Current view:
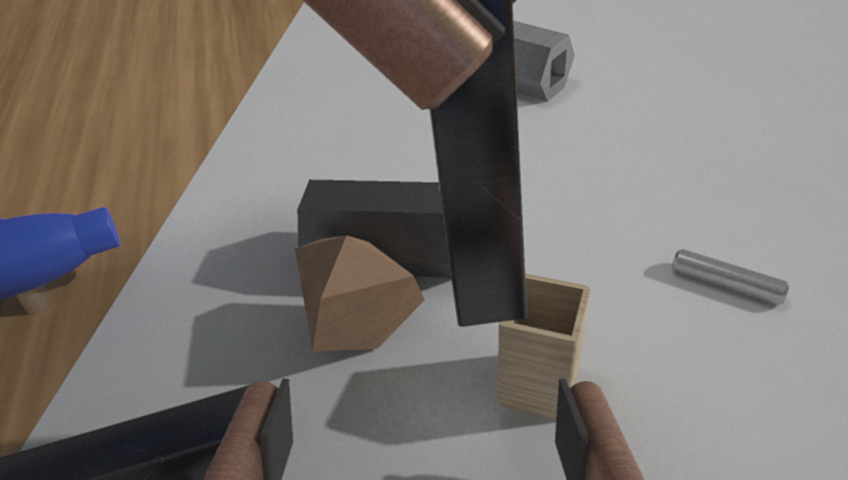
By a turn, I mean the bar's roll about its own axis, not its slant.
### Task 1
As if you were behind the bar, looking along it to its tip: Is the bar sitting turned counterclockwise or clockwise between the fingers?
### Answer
Counterclockwise
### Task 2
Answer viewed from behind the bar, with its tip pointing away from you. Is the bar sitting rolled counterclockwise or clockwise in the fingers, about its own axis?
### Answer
Counterclockwise
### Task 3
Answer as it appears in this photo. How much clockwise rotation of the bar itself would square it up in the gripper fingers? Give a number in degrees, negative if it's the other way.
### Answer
24
